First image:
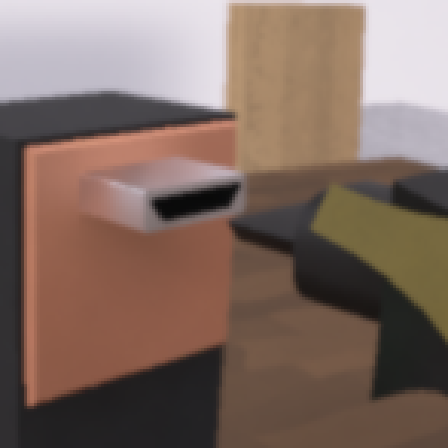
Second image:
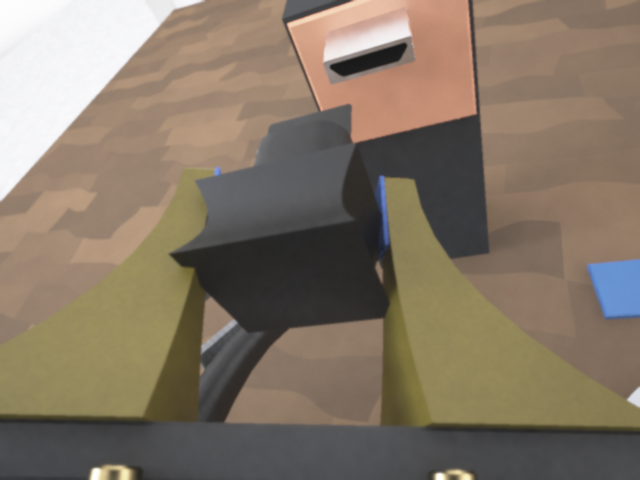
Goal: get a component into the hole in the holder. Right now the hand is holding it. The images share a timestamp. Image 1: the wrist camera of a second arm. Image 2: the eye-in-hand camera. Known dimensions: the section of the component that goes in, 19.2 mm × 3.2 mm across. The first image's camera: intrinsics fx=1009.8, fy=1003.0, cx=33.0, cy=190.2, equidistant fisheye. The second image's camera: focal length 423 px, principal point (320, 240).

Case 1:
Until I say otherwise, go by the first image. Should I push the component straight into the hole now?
Not yet. Move the component 13 mm farther from the camera. Then push it straight in.
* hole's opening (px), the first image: (197, 202)
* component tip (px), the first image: (272, 219)
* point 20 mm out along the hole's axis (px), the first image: (290, 228)
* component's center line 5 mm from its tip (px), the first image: (300, 227)
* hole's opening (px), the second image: (368, 61)
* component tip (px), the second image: (311, 119)
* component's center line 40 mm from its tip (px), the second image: (293, 268)
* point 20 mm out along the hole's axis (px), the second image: (369, 106)
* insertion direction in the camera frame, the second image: [0.06, -0.78, 0.63]
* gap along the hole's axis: 27 mm
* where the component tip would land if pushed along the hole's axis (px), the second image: (319, 58)
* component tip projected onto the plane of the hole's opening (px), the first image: (142, 184)
